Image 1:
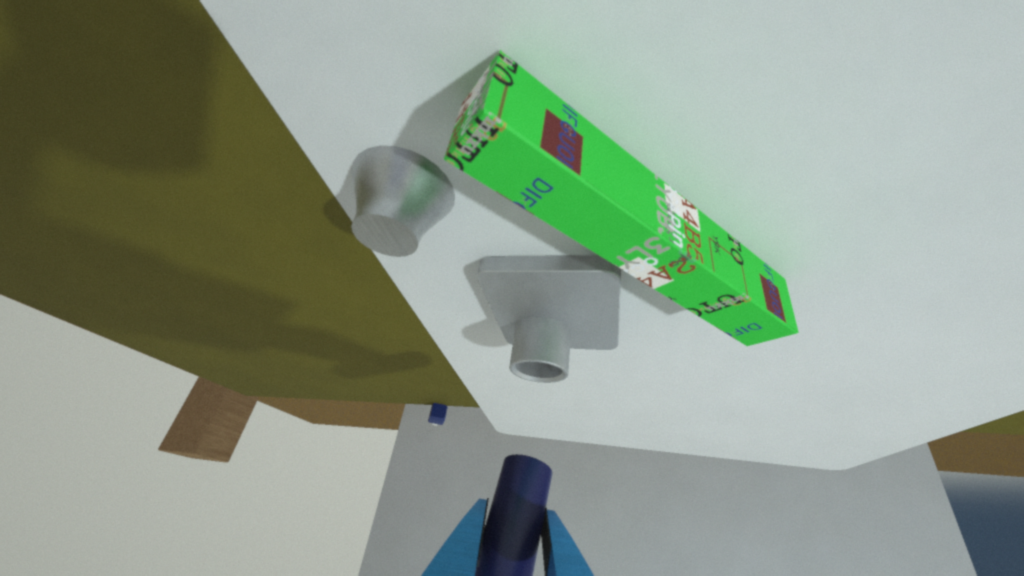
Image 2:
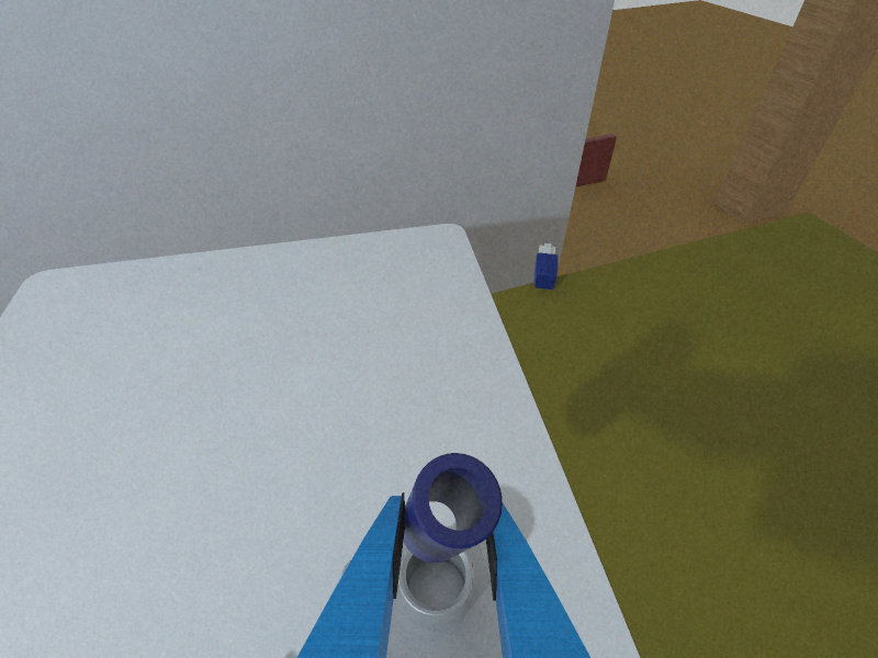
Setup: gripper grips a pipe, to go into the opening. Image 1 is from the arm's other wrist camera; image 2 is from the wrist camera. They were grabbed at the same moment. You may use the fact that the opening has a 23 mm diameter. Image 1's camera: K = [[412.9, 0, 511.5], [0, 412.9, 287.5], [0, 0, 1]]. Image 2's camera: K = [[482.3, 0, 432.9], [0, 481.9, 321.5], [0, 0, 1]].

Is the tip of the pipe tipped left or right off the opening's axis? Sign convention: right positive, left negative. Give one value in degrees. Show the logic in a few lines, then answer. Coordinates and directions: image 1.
Tip at (527, 467)
30 mm back along its center line: (509, 543)
If it were straight, that would be at (518, 548)
The difference has a component of 9.6 px left
At about 2.6 px/mm, that's 9.6 / 2.6 = 3.7 mm
Its back end leans asin(3.7 / 30) = 7° that way, so its tip points right
Answer: 7
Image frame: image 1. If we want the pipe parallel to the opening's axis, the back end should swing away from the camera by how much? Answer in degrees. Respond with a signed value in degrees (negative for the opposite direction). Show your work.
If it were straight, the pipe would be seen about 81° from end-on
It's seen about 66° from end-on
Its back end leans 81 - 66 = 15° toward the camera, so its tip points away from the camera
Answer: 15
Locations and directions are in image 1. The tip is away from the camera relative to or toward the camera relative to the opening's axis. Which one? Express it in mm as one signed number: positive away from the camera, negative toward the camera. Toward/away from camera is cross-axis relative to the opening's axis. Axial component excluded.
0.0
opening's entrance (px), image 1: (538, 372)
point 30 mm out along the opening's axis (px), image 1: (531, 435)
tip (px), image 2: (434, 524)
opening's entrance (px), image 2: (435, 572)
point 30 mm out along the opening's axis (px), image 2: (434, 541)
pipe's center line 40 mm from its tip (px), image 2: (454, 502)
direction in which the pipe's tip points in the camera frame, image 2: [-0.12, 0.50, 0.86]
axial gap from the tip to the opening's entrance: 43.4 mm
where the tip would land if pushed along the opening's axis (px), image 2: (435, 572)
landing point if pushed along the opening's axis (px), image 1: (538, 372)
